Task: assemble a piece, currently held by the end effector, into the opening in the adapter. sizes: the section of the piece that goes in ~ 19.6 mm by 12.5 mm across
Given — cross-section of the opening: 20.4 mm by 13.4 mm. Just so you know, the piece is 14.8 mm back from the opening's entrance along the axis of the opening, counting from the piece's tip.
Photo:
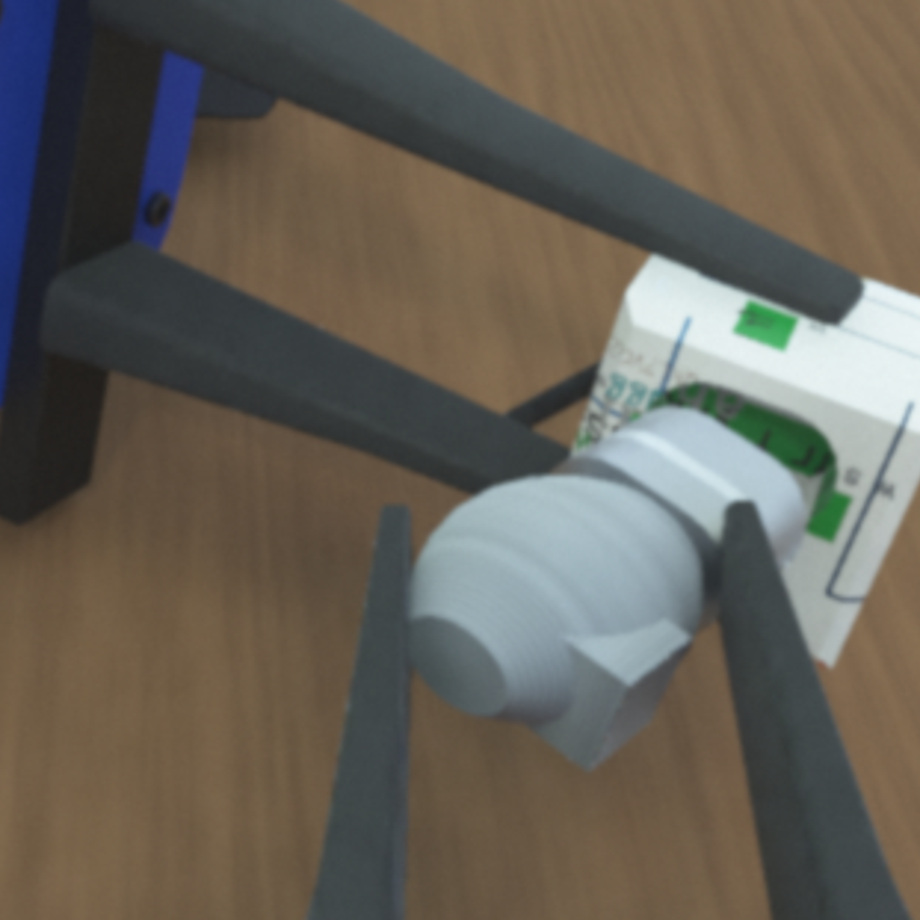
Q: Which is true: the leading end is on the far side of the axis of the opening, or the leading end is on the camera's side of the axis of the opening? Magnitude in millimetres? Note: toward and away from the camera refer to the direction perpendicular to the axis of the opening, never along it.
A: 3.2 mm to the camera's side

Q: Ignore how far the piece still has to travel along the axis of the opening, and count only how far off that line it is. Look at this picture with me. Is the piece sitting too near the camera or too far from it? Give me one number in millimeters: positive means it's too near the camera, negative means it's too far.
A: +3.2 mm

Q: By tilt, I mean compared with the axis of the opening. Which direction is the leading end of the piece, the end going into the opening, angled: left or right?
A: right

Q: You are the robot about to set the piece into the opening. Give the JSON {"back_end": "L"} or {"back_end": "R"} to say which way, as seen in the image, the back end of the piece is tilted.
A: {"back_end": "L"}

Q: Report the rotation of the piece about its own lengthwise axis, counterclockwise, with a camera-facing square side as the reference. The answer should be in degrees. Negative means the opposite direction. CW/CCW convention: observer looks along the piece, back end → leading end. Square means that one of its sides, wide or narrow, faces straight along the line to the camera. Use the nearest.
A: 26

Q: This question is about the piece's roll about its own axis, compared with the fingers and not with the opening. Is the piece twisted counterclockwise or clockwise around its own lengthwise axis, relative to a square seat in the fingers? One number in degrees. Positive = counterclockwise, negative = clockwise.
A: -21

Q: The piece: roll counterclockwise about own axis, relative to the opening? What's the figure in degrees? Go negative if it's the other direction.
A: -4

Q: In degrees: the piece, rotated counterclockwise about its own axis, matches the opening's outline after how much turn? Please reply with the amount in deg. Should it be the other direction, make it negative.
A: 4
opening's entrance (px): [736, 457]
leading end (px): [716, 488]
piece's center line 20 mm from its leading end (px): [603, 565]
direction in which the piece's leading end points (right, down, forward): [0.59, -0.38, 0.72]
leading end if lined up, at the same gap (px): [709, 519]
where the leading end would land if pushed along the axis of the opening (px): [744, 428]
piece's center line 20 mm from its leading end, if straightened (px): [673, 586]
